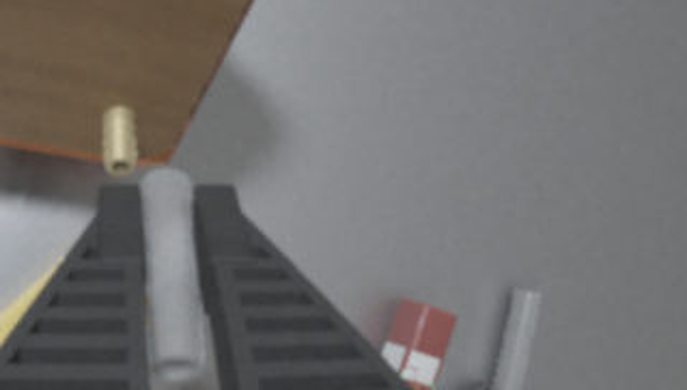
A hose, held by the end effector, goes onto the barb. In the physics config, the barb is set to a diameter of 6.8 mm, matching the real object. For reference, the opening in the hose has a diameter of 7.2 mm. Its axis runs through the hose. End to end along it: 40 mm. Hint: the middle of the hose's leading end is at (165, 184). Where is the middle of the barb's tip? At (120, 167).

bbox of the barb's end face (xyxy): [106, 158, 133, 175]
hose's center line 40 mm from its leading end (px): (174, 369)
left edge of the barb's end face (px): (106, 167)
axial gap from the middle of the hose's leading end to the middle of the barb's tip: 1.9 mm
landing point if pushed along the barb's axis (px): (164, 176)
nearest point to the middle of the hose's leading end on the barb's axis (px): (120, 175)

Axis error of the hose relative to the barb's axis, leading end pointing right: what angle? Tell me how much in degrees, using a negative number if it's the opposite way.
0

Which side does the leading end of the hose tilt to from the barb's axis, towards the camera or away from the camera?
away

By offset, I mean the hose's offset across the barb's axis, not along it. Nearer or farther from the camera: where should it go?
nearer

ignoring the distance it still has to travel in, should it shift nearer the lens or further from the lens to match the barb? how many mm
nearer the lens, 3.5 mm
